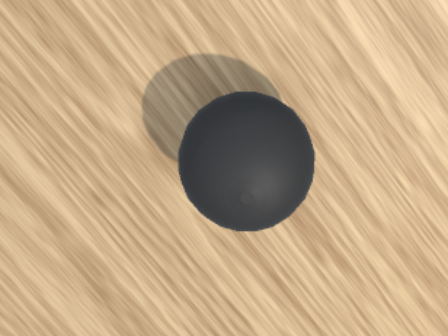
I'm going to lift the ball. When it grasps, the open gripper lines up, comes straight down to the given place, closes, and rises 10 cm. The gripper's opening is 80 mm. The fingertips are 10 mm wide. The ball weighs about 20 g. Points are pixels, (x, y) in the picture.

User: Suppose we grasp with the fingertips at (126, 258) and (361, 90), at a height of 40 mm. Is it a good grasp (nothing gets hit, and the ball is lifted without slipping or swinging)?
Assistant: No.
